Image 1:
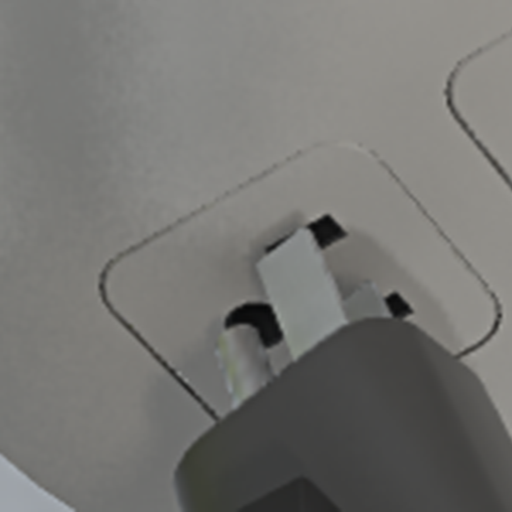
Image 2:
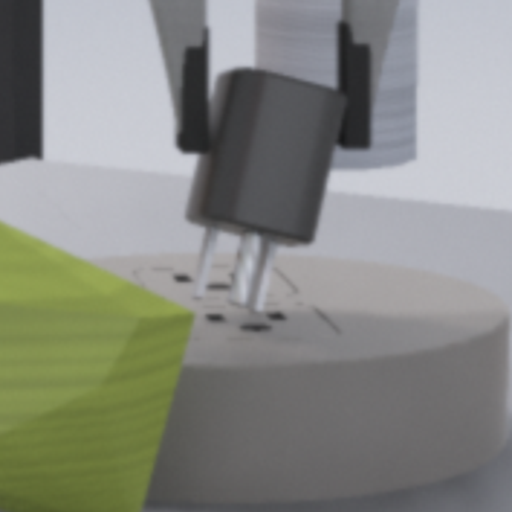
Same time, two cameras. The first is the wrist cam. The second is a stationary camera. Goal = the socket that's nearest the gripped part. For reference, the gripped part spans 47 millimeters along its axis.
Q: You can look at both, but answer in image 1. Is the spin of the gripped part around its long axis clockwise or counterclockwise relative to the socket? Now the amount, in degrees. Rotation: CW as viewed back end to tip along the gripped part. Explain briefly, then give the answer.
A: Across its tip, its midline runs from (218, 351) to (339, 254)
Matched to the socket, that would run from (217, 350) to (340, 254)
So it's rolled about 1° counterclockwise
Answer: 1° counterclockwise
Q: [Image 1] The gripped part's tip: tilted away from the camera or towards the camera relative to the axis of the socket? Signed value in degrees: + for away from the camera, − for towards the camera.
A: -6
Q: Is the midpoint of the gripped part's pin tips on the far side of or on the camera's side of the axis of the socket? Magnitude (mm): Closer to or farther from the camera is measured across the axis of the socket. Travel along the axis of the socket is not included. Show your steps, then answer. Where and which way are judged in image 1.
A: Image 1: tip at (278, 302), socket at (300, 302)
Image 2: tip at (231, 305), socket at (250, 321)
Let g be the gap along the axis, d the offset away from image 1's camera, and s the offset to the right in image 1
s ≈ -2.3 mm
In image 1 it looks 0.0 mm out along the axis: 0.7 g + 0.71 d + 0.01 s = 0.0
In image 2 it looks 3.2 mm out along the axis: 0.98 g - 0.08 d + 0.18 s = 3.2
Solving: g = 3.4 mm, d = -3.3 mm
Answer: 3.3 mm to the camera's side
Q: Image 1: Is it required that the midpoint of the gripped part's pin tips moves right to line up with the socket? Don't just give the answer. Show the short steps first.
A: Tip at (278, 302), socket at (300, 302)
Gap along the axis ≈ 3.4 mm
Pushed straight in, it lands at (278, 277)
Its miss has a component of 21.5 px left
Scale that way ≈ 9.38 px/mm
Offset = 21.5 / 9.38 = 2.3 mm
Answer: yes
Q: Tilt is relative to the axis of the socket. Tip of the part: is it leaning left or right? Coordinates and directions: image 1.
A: Left.
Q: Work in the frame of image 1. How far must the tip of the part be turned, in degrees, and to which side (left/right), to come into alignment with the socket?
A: 18 degrees, right
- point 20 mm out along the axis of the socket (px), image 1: (305, 466)
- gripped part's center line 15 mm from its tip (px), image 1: (329, 429)
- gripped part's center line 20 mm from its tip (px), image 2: (252, 210)
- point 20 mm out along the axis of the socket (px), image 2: (251, 225)
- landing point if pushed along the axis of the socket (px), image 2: (231, 322)
